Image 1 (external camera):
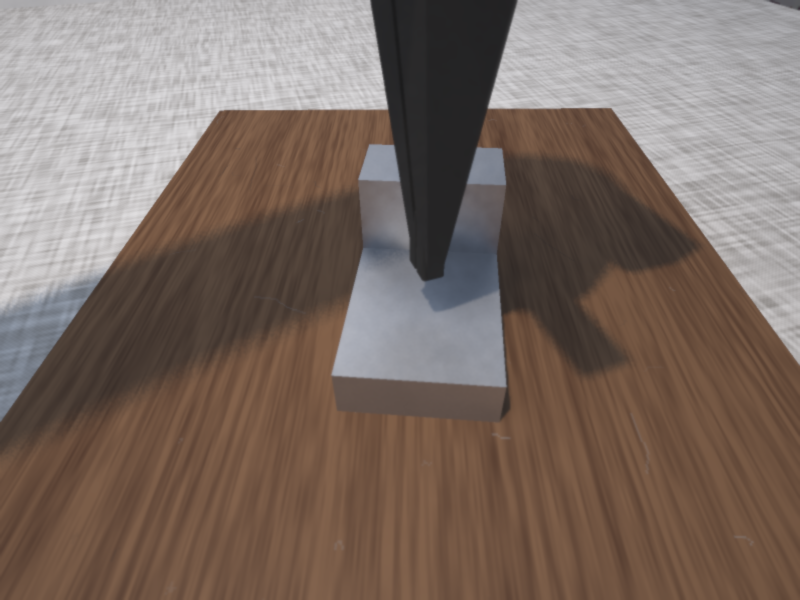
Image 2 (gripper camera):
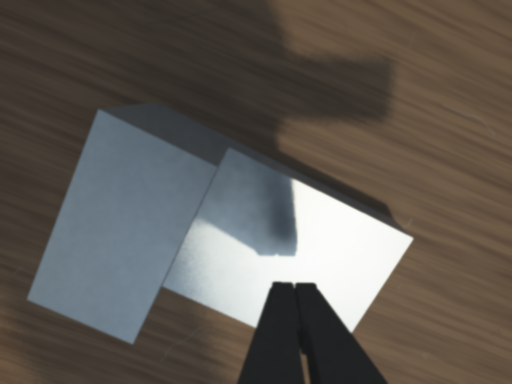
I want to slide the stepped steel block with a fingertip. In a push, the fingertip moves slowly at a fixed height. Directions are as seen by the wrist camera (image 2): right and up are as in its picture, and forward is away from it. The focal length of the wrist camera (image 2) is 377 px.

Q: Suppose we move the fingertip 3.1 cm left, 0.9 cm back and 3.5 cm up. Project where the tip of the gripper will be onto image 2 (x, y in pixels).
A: (172, 162)

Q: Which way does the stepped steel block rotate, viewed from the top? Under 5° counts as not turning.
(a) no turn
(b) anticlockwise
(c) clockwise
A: b

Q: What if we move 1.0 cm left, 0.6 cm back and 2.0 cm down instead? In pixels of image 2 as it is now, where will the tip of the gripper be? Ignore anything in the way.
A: (255, 375)

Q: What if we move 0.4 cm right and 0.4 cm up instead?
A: (308, 278)
